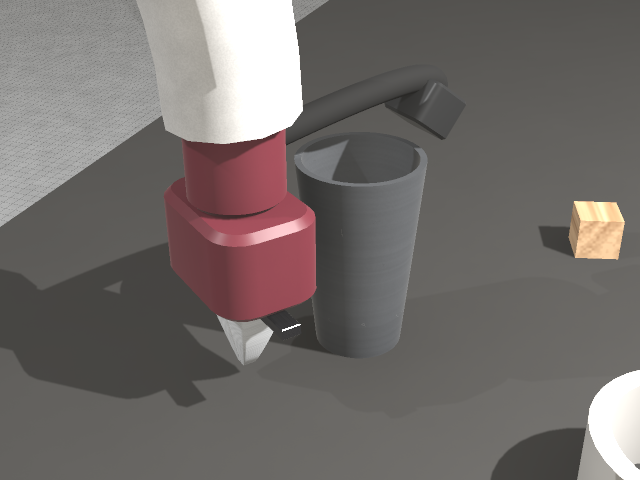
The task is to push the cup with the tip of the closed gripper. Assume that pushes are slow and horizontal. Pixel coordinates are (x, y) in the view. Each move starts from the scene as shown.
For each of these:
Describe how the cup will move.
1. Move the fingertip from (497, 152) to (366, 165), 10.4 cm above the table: It starts to tip over.
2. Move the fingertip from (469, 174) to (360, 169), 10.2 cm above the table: It starts to tip over.
